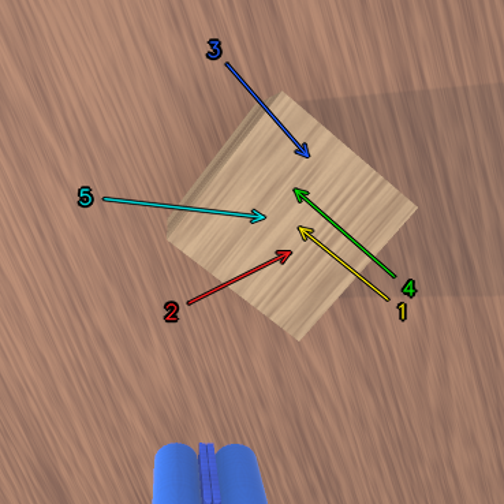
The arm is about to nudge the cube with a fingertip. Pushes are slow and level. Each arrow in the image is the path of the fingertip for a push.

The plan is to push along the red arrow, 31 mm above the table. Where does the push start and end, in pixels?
From (188, 303) to (289, 252)

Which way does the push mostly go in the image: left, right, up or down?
right

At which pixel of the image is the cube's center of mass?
(275, 213)

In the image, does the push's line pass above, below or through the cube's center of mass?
Below it

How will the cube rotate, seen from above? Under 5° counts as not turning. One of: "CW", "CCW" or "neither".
CCW
